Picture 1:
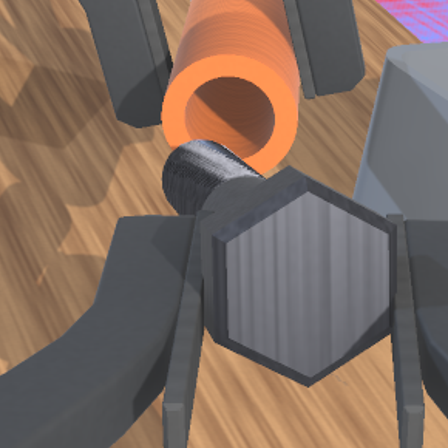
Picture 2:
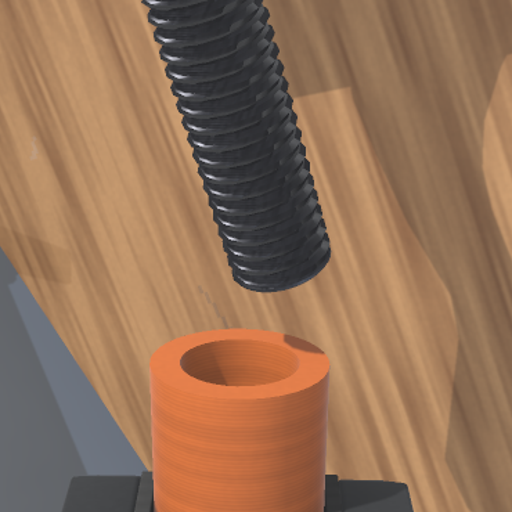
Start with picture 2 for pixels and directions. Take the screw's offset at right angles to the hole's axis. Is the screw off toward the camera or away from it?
away
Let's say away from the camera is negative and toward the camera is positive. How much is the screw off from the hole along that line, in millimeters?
-4 mm
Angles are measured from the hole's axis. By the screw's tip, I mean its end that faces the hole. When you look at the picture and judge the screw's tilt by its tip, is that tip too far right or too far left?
The tip is too far right.
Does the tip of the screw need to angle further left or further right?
Further left
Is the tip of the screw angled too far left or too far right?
Too far right
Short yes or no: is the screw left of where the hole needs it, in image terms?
No
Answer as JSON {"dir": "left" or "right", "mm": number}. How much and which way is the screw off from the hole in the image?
{"dir": "right", "mm": 4}
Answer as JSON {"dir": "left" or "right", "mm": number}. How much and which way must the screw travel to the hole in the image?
{"dir": "left", "mm": 4}
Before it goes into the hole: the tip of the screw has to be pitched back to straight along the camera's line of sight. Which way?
Toward the lens
